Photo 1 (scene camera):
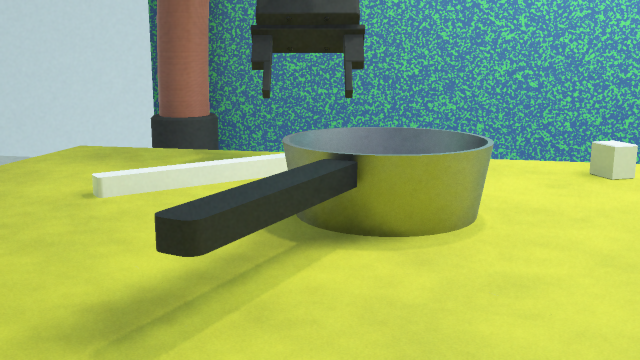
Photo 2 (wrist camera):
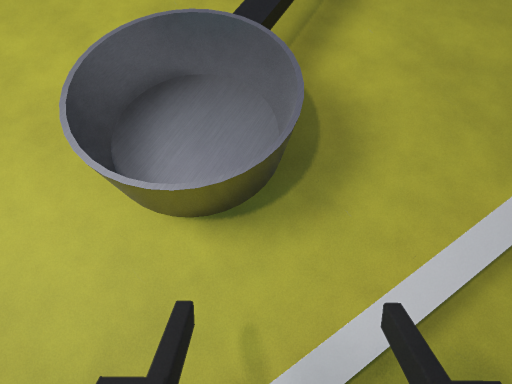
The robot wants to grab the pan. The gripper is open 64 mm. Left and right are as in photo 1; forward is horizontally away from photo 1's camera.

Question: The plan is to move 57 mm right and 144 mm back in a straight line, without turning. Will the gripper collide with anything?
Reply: No
